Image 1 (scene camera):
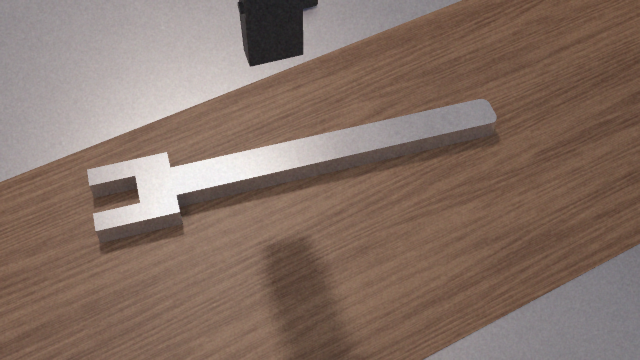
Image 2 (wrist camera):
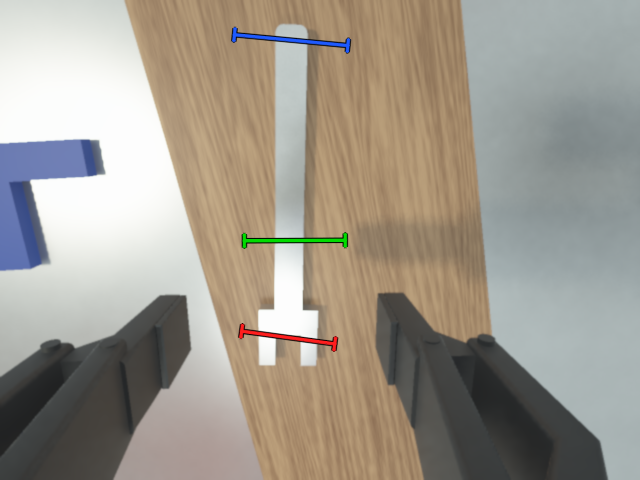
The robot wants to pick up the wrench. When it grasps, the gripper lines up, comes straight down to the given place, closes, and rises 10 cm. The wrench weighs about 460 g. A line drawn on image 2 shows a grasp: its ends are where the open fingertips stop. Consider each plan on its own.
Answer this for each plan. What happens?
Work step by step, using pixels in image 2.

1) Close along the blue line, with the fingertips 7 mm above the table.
Open fingertips: (234, 34) and (347, 45)
Way in: clear.
The fingers overlap it by 5 mm from their tips.
Width at the pads: 19 mm
Once gripped, the pads press on it head-on.
Weight: about 460 g
Center of mass: (289, 227), 119 mm horizontally from the middle of where it's gripped
That's more twist than the pads can resist.
Answer: It swings in the fingers, since they grip too far from its center of mass.

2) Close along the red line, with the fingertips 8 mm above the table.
Open fingertips: (241, 331) and (334, 343)
Way in: clear.
The fingers overlap it by 4 mm from their tips.
Width at the pads: 45 mm
Once gripped, the pads press on it about 10° from head-on.
Weight: about 460 g
Center of mass: (289, 227), 83 mm horizontally from the middle of where it's gripped
That's more twist than the pads can resist.
Answer: It swings in the fingers, since they grip too far from its center of mass.
